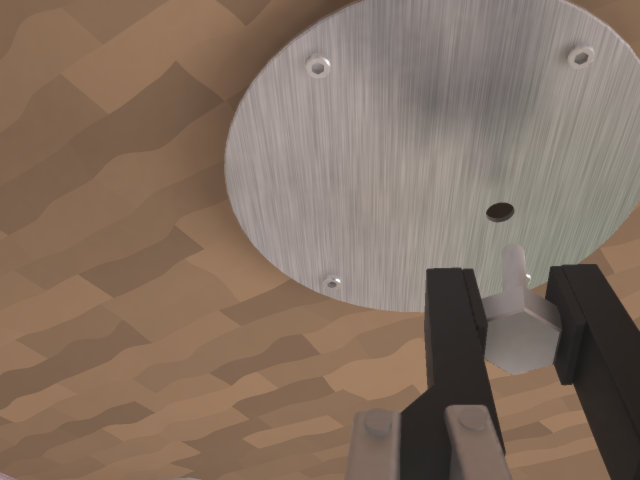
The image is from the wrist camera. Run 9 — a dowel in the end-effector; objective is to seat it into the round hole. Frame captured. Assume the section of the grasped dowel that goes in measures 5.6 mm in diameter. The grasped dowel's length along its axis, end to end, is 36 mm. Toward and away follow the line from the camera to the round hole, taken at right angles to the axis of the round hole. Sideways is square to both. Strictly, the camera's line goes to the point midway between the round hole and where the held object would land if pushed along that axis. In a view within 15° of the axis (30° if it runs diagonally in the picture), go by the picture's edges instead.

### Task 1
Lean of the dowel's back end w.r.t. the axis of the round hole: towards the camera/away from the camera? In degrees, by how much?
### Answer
Towards, 18 degrees
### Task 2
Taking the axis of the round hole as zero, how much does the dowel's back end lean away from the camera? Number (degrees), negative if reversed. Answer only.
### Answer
-18
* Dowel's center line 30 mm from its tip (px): [517, 327]
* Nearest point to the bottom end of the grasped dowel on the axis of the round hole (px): [510, 253]
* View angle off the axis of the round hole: 46 degrees
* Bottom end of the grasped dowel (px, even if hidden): [512, 252]
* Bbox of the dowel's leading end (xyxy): [503, 244, 522, 260]
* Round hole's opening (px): [500, 212]
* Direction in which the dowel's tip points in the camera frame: [0.21, -0.51, 0.83]
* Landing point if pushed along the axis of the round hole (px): [502, 210]
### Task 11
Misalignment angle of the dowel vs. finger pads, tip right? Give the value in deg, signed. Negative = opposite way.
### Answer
10
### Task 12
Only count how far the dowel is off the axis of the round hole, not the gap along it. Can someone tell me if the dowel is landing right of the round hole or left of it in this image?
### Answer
It's landing right of it.
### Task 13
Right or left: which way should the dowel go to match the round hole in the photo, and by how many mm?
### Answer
Left, 0.7 mm
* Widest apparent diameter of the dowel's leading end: 20 px
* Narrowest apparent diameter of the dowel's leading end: 16 px
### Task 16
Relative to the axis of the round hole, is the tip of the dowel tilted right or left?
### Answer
Right
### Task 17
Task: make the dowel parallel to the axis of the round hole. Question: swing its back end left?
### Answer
No
